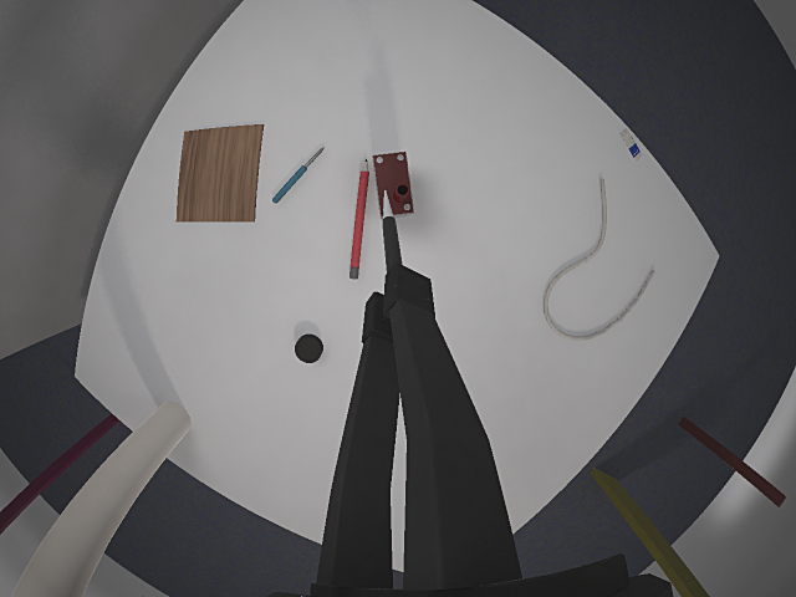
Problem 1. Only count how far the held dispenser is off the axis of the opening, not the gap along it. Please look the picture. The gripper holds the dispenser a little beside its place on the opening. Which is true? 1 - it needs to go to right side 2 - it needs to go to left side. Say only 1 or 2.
1
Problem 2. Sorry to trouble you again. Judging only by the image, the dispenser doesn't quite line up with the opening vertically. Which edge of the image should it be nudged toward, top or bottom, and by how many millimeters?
Top, 3.1 mm
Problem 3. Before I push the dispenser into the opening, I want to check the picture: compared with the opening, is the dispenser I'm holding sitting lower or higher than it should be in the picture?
lower
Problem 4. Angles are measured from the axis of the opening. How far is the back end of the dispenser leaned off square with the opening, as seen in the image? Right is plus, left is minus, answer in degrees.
3°
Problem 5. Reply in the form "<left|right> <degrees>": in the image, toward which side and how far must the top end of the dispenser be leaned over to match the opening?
left 3
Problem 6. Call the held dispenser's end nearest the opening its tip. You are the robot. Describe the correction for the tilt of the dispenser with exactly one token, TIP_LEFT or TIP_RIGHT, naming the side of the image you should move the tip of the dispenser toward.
TIP_RIGHT
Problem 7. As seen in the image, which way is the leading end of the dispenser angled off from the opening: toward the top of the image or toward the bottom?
top
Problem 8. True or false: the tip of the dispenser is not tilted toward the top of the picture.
False
